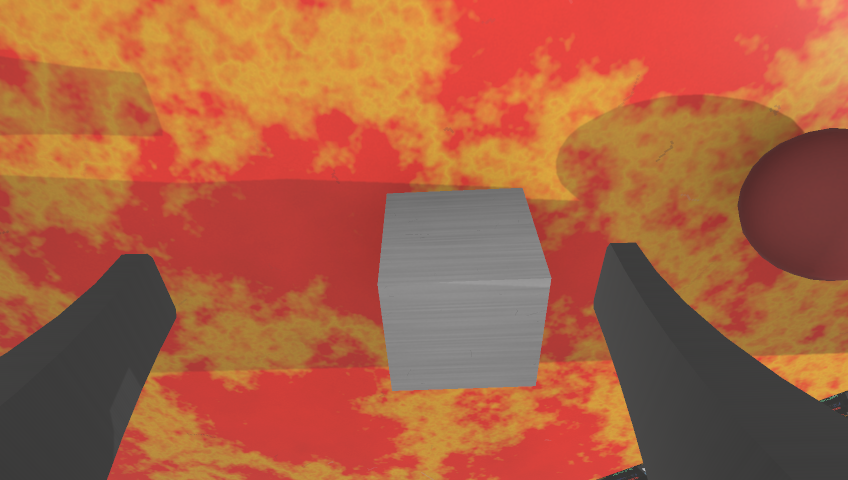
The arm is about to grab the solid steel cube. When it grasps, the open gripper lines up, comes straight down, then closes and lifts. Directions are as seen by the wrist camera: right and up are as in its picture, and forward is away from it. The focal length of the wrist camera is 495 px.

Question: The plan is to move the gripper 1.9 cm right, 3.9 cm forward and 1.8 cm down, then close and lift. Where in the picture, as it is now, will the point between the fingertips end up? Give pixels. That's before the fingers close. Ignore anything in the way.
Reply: (460, 330)

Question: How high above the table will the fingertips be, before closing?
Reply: 4.9 cm

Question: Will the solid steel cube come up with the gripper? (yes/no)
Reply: no

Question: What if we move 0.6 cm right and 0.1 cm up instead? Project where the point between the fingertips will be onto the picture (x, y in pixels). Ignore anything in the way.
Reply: (412, 276)

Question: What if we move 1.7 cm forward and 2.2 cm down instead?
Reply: (387, 365)

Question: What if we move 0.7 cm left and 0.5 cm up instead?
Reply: (345, 256)

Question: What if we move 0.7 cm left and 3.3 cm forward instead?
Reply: (366, 269)

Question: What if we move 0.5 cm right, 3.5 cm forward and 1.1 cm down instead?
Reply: (408, 309)

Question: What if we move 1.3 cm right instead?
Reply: (441, 279)

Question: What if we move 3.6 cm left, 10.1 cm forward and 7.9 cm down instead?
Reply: (315, 450)

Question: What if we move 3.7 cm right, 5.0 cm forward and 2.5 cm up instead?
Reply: (514, 185)
